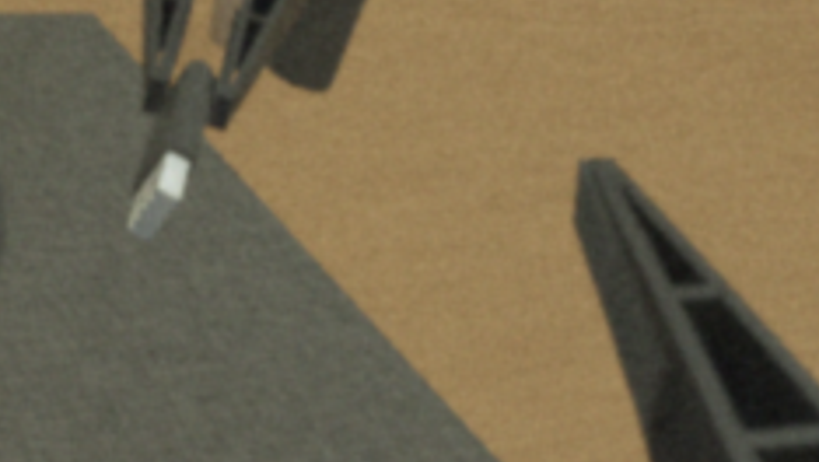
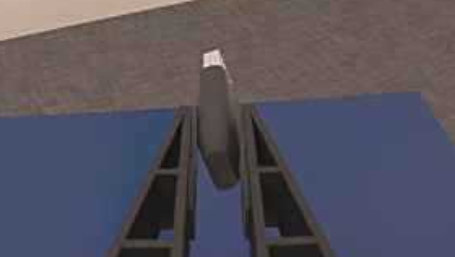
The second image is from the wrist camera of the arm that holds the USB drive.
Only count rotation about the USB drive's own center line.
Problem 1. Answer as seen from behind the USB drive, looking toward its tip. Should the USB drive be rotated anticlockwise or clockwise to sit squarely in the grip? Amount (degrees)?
18° clockwise

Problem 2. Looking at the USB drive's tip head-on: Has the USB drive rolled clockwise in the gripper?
Yes

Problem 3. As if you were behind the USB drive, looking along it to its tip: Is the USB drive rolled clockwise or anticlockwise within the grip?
Anticlockwise
